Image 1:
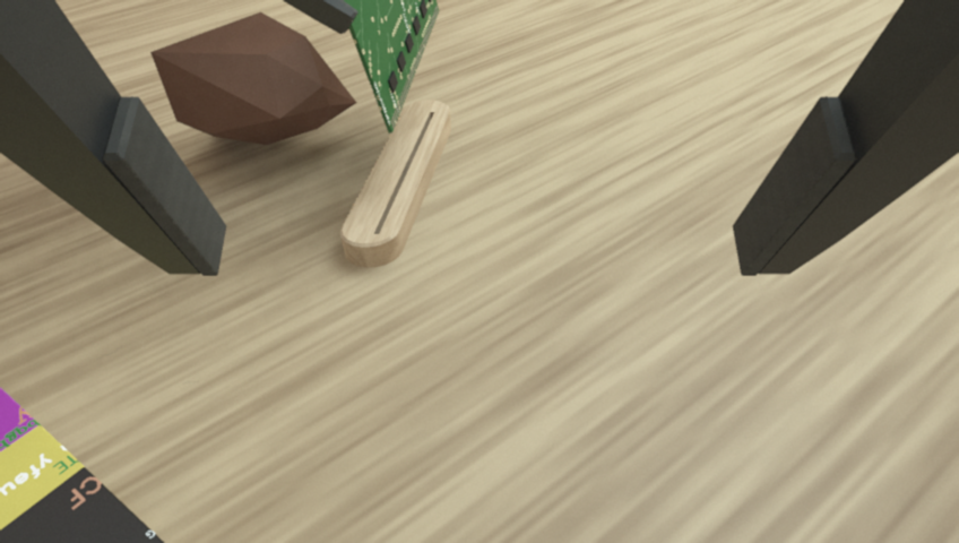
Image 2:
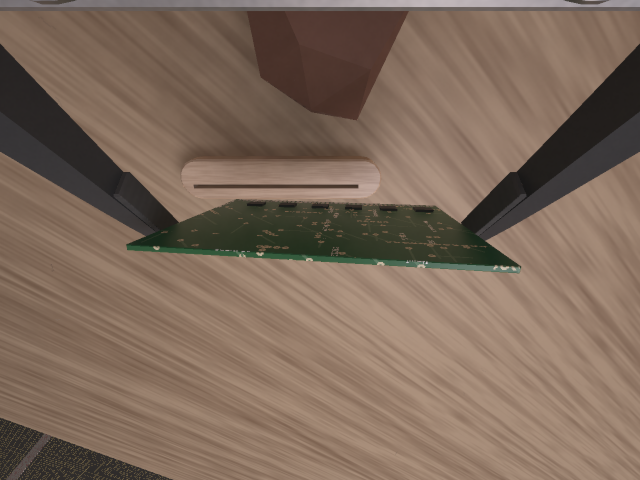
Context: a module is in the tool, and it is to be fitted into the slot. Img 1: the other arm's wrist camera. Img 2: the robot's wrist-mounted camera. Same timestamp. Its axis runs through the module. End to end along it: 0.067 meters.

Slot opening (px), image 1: [407, 165]
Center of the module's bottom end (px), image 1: [416, 66]
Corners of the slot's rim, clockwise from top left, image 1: [429, 113], [433, 114], [380, 231], [375, 230]
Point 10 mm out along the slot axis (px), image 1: [404, 144]
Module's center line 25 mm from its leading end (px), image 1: [398, 10]
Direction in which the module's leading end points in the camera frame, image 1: [0.22, 0.67, 0.71]
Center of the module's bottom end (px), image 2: [331, 203]
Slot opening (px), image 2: [276, 186]
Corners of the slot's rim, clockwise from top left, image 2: [196, 184], [355, 184], [354, 188], [197, 188]
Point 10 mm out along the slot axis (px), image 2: [273, 191]
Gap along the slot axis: 29.7 mm
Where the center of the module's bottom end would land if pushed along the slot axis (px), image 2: [329, 186]
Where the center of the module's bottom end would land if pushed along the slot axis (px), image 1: [424, 129]

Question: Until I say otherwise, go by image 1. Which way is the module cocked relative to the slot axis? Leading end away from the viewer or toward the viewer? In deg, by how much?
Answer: Away, 5°

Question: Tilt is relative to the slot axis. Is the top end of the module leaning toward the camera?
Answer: Yes

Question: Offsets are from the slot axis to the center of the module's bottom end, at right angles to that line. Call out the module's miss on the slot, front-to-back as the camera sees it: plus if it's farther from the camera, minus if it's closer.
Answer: +28.8 mm

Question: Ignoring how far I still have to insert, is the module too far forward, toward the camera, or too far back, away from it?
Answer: It's too far back.

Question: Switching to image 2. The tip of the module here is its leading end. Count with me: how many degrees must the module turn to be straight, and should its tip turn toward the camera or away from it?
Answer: 6 degrees, toward the camera.
